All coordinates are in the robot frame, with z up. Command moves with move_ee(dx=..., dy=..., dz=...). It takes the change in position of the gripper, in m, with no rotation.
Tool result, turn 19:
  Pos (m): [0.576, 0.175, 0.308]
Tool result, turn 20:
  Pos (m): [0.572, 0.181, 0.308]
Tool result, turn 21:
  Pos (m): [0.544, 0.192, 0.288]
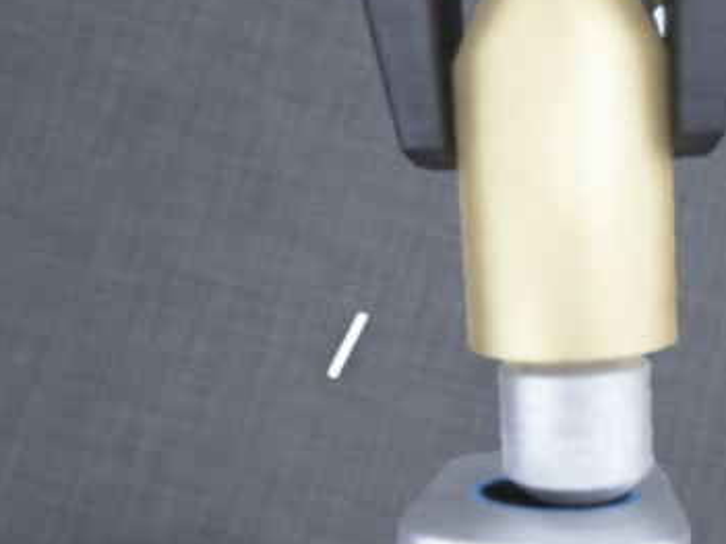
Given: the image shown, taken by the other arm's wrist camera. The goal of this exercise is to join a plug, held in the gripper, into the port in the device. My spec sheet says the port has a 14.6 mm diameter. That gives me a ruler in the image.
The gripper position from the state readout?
[0.544, 0.192, 0.288]

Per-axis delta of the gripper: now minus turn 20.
[-0.028, 0.011, -0.020]
